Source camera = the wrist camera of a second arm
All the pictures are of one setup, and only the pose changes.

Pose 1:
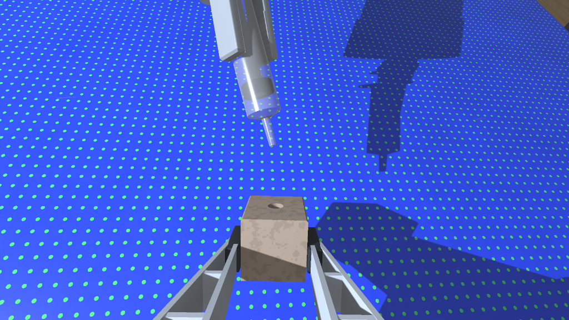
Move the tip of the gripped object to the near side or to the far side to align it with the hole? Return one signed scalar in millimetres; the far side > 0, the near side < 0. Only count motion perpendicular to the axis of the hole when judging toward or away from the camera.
-9.9
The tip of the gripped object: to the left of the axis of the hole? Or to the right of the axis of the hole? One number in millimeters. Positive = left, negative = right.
2.0
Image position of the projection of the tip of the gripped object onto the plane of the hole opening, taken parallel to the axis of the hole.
(271, 199)
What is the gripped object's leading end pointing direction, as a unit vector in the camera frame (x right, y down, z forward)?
[0.26, 0.96, -0.05]

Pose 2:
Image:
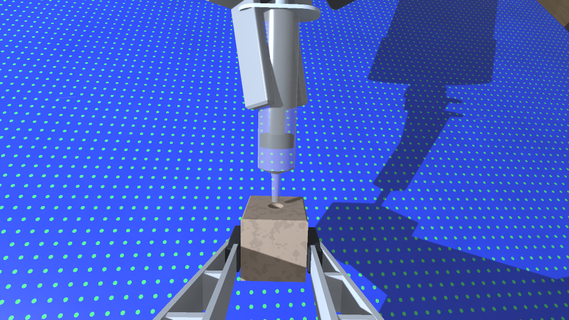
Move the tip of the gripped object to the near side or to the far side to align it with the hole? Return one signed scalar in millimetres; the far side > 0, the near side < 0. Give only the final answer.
-0.1
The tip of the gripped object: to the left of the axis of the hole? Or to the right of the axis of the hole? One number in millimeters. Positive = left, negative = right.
0.1
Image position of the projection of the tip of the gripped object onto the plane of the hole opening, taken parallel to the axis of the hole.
(275, 205)
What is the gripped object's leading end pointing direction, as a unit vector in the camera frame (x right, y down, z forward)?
[-0.03, 0.98, 0.18]

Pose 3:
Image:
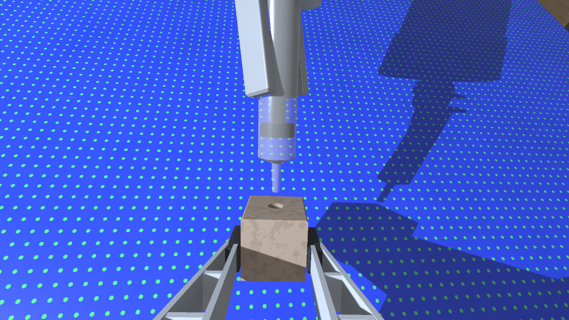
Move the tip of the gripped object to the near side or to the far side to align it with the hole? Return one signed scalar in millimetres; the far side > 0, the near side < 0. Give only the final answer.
0.0
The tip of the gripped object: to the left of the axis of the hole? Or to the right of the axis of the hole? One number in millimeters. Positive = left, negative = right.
0.0
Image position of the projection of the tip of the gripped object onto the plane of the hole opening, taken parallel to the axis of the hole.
(275, 205)
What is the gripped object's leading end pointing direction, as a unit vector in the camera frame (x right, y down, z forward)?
[-0.03, 0.98, 0.18]

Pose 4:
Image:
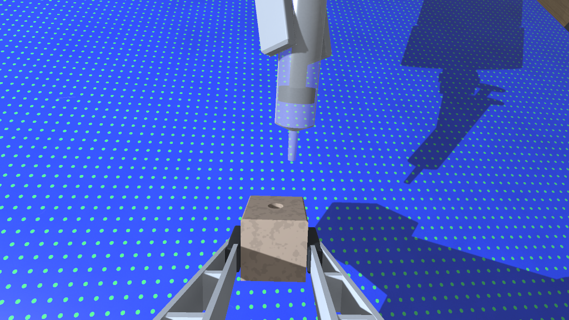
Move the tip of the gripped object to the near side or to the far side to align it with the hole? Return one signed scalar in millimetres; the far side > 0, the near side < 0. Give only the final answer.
3.1
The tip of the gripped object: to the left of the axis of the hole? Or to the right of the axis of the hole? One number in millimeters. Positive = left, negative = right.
-7.2
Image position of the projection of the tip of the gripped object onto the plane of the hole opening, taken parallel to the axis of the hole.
(290, 208)
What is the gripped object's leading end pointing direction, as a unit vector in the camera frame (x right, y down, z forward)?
[-0.07, 0.94, 0.32]

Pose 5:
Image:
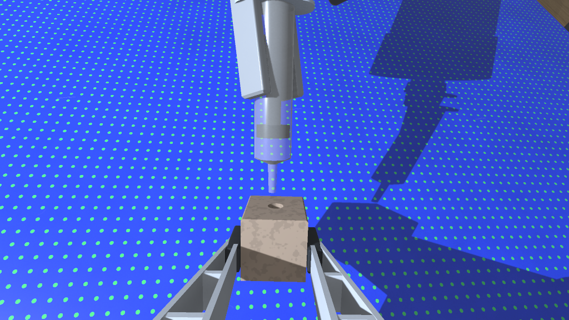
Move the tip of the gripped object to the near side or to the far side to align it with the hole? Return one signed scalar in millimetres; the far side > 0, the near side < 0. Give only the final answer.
-1.7
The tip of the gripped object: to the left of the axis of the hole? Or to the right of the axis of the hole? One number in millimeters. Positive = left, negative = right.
1.8
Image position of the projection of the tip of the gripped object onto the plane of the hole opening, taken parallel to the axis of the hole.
(272, 204)
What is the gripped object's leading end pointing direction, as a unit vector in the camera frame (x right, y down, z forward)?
[-0.02, 0.99, 0.16]

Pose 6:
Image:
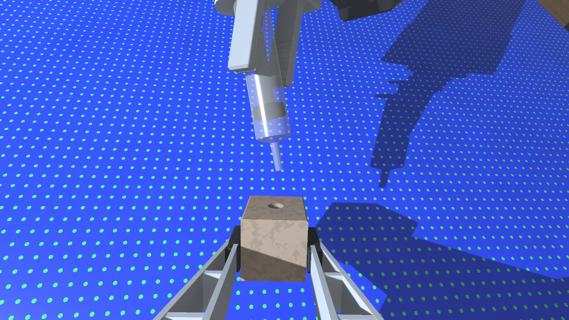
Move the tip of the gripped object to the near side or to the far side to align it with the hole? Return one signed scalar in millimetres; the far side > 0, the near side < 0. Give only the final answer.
-6.3
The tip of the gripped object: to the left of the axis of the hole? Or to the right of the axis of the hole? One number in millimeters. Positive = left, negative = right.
-1.5
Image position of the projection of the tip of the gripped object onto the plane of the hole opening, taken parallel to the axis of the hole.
(278, 201)
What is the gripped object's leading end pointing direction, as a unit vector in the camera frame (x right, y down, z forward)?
[0.17, 0.99, 0.01]

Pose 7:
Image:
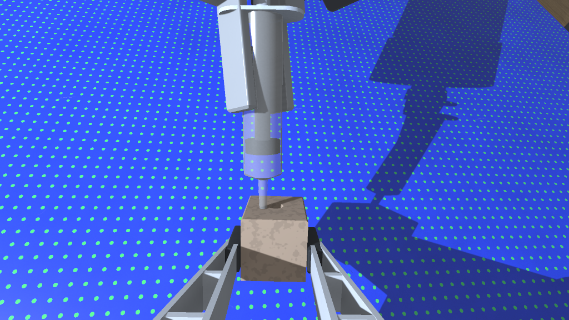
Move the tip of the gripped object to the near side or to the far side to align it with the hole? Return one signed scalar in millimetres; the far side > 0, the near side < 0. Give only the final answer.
3.3
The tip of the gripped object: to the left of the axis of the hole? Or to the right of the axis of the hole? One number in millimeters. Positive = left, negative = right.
6.2
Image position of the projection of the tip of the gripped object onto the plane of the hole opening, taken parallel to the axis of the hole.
(263, 208)
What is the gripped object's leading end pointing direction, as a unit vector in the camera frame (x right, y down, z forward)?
[-0.01, 0.98, 0.20]

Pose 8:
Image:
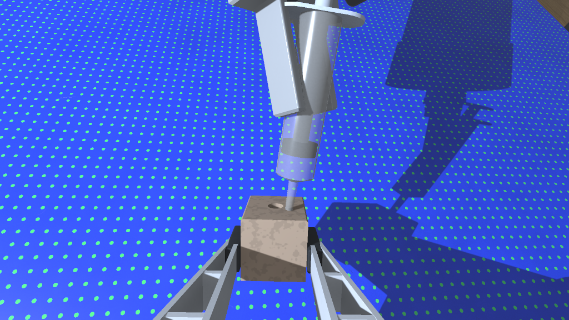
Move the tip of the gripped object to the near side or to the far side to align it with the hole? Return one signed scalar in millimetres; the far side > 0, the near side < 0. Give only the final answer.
5.5
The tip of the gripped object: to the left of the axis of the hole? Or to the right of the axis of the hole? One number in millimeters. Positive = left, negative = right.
-6.6
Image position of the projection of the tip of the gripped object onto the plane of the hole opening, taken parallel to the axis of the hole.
(288, 210)
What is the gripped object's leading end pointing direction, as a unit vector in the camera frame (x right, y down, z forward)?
[-0.15, 0.97, 0.21]
